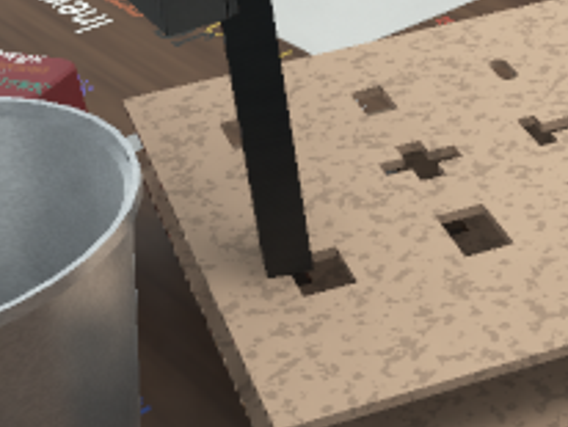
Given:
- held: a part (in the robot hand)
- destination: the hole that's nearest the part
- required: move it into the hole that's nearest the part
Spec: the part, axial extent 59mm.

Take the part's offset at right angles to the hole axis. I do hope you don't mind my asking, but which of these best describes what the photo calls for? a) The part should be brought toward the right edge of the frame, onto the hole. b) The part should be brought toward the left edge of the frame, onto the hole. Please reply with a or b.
a
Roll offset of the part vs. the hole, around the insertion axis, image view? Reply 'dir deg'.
cw 8
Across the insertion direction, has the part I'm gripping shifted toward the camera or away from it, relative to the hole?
It has shifted away from the camera.
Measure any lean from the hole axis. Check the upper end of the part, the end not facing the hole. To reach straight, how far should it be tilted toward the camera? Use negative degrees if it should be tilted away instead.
3°
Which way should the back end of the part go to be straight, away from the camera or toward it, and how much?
Toward the camera, 3 degrees.
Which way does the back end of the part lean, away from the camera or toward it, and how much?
Away from the camera, 3 degrees.
